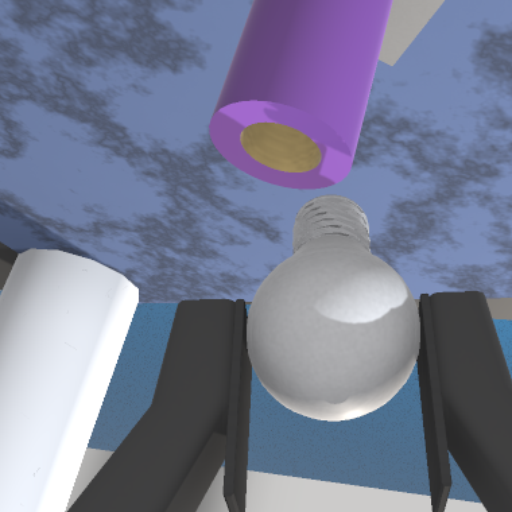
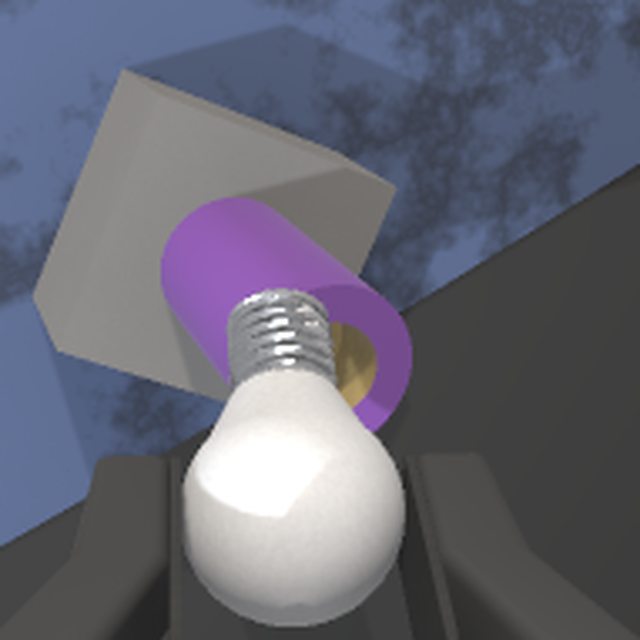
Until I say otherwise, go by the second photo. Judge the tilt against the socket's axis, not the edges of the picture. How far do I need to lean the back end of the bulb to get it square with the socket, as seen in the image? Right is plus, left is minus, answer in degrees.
12°

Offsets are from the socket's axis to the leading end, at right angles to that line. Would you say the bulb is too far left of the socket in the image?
Yes

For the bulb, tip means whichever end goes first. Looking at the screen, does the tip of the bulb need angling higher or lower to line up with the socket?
Lower

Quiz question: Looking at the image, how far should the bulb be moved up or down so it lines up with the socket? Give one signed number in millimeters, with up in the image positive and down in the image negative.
-10.9 mm
